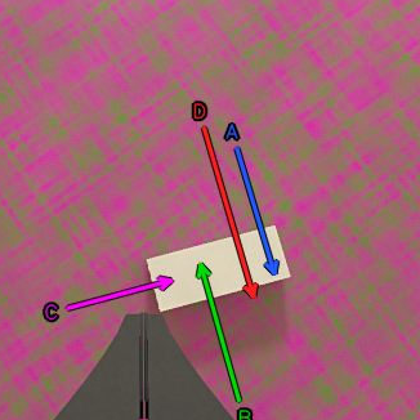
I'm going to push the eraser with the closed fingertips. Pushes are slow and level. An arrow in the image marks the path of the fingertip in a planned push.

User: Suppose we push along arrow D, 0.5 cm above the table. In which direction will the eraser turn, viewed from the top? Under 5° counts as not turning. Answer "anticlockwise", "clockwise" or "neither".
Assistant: clockwise

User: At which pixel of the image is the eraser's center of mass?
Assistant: (216, 268)

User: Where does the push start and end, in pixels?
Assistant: From (204, 128) to (253, 296)
